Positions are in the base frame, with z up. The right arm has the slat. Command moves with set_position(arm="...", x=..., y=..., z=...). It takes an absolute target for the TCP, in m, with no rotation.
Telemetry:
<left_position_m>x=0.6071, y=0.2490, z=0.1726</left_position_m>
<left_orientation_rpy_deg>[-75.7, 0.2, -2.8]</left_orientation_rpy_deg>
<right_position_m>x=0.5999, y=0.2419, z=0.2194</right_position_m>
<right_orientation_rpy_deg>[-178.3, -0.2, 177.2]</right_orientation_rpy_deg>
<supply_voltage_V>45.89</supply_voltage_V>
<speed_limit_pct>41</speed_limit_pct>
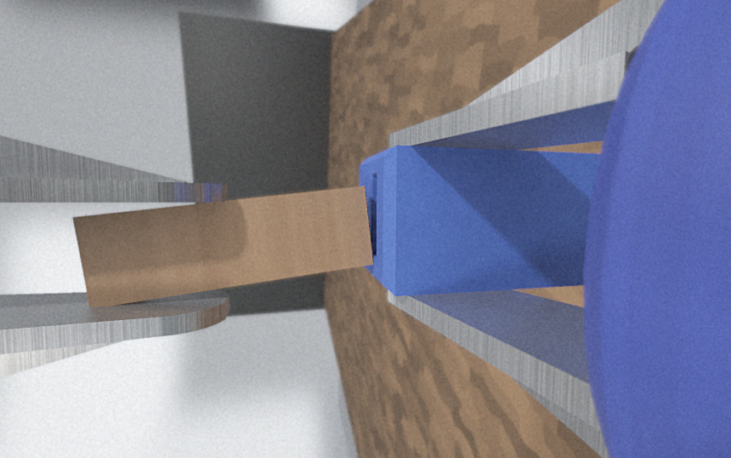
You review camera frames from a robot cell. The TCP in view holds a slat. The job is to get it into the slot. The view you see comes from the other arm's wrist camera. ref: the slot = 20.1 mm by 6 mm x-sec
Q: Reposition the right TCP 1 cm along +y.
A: set_position(arm="right", x=0.5999, y=0.2519, z=0.2194)
